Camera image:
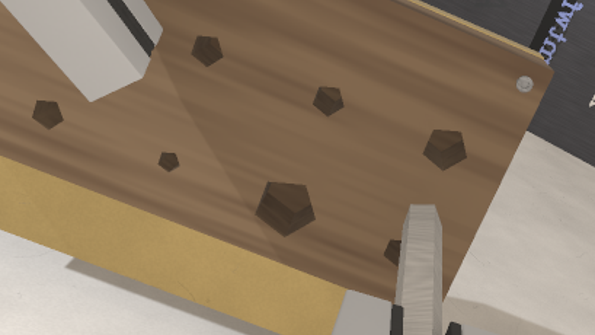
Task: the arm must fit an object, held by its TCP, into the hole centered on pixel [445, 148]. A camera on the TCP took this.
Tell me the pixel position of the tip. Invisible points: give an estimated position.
(422, 219)

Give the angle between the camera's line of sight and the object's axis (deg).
25.0°

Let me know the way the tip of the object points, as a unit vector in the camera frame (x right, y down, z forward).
[0.03, -0.35, 0.93]

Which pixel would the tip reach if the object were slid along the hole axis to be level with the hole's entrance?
(422, 208)

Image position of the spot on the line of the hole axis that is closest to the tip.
(446, 157)

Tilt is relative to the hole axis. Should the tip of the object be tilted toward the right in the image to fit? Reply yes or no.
no

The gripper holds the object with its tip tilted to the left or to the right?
The tip is tilted to the right.

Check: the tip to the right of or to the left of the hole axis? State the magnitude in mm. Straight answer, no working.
left, 6.6 mm

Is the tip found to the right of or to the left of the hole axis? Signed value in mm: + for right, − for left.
-6.6

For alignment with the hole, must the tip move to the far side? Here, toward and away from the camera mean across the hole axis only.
no

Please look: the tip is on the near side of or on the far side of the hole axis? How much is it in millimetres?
far side, 15.3 mm

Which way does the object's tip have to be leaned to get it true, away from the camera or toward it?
Away

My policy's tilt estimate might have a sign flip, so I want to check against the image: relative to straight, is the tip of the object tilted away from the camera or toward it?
The tip is tilted toward the camera.
